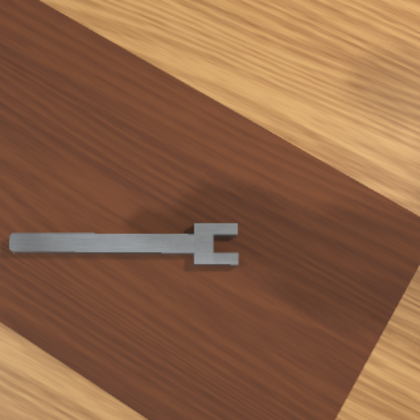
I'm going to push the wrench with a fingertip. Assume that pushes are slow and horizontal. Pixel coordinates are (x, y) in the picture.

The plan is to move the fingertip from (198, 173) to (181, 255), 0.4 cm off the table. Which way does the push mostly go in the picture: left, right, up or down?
down

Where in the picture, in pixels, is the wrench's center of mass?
(134, 244)

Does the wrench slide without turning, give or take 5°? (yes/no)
no
